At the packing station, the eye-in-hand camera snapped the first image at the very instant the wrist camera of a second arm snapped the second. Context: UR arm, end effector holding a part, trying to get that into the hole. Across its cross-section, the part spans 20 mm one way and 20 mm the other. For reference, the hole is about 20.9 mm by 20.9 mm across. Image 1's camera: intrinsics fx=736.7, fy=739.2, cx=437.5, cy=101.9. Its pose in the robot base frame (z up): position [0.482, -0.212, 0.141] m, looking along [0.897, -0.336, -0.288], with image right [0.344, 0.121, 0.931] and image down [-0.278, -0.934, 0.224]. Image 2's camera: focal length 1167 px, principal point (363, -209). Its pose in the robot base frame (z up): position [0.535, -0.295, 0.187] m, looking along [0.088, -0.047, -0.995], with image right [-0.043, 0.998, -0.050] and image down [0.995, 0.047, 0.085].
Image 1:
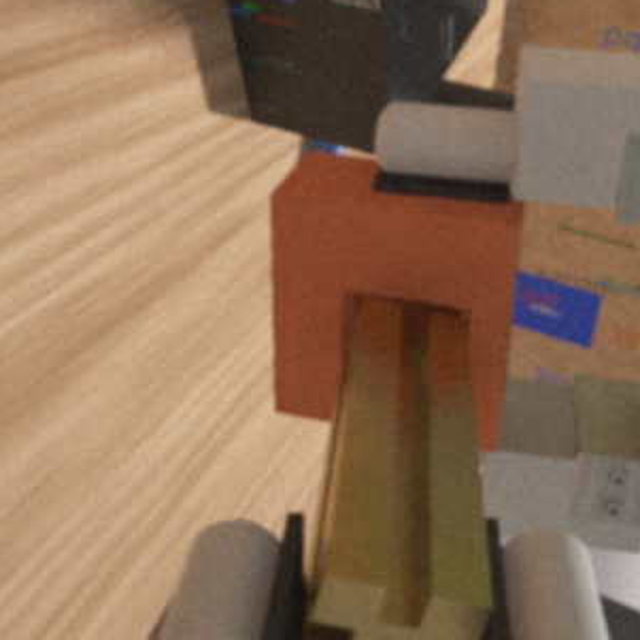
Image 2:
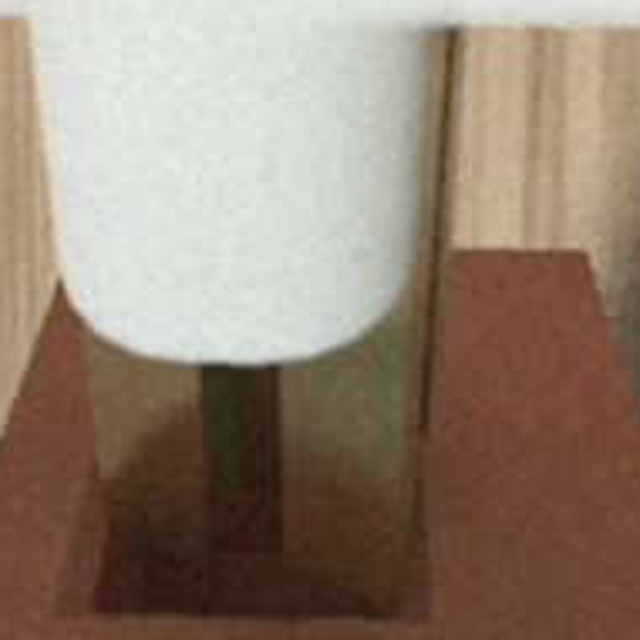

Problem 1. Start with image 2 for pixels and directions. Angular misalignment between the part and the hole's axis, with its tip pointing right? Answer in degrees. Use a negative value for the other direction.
1

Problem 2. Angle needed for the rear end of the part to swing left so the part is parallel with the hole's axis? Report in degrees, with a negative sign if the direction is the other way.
-1

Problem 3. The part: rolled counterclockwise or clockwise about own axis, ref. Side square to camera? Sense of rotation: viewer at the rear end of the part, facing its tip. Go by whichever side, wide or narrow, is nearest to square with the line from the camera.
clockwise

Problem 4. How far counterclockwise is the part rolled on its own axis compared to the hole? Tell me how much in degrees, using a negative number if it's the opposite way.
-13

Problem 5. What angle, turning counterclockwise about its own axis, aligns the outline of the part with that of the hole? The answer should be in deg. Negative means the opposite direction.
13

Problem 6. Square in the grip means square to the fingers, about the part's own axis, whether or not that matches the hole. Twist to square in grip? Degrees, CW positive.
-13°

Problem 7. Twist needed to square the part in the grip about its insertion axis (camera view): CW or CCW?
CCW

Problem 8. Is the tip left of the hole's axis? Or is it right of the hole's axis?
right

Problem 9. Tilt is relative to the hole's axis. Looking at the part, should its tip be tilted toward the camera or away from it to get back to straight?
toward

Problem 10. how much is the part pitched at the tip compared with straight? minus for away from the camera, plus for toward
-11°
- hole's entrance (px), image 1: (403, 353)
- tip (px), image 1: (401, 351)
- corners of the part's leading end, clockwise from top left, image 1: (363, 295), (467, 320), (437, 404), (337, 381)
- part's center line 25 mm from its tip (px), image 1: (396, 455)
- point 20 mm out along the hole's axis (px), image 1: (376, 428)
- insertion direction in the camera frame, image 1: [0.18, -0.31, 0.93]
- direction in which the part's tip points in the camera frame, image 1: [-0.02, -0.34, 0.94]
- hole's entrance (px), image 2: (257, 465)
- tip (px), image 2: (287, 440)
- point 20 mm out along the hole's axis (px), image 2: (260, 234)
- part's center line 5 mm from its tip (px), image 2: (287, 395)
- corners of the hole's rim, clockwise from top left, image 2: (142, 360), (391, 366), (401, 596), (87, 590)
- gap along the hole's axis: 2 mm
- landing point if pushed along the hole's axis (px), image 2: (287, 466)
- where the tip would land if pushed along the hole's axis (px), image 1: (404, 343)

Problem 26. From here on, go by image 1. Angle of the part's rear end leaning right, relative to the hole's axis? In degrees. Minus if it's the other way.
11

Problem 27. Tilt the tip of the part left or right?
Right
